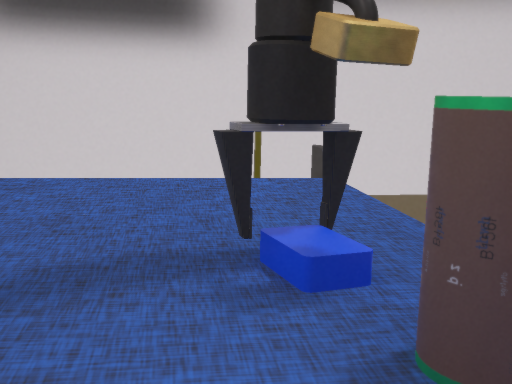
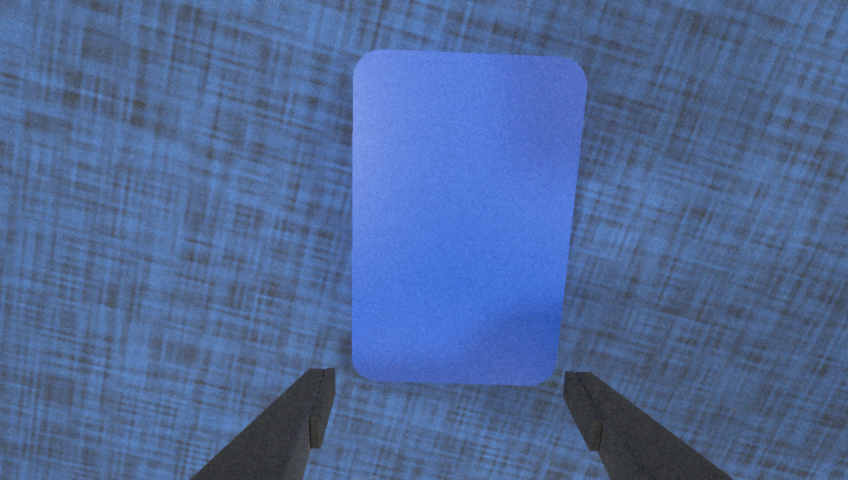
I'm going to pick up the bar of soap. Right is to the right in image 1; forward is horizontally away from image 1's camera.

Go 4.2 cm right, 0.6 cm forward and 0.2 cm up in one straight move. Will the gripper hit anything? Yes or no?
Yes
